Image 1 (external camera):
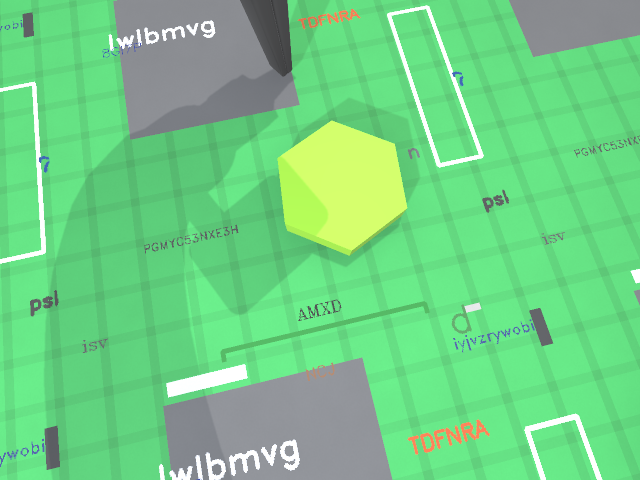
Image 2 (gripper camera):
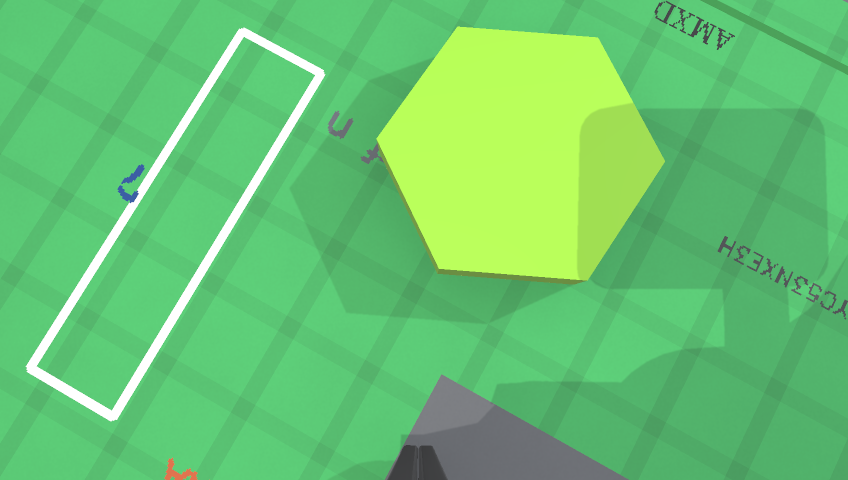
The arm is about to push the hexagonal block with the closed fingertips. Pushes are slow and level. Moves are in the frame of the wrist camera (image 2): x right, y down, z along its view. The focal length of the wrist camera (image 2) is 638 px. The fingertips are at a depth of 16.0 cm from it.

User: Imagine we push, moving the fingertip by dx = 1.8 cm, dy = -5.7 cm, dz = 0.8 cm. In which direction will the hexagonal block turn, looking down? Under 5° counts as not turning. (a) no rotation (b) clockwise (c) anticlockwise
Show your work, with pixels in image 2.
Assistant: The push goes from [417, 469] to [486, 242].
In image 2, it goes mostly up.
The center of mass is at [516, 157].
The push's line passes through the center of mass.
Pushing up, through the center of mass, slides it with almost no turn.
Answer: a
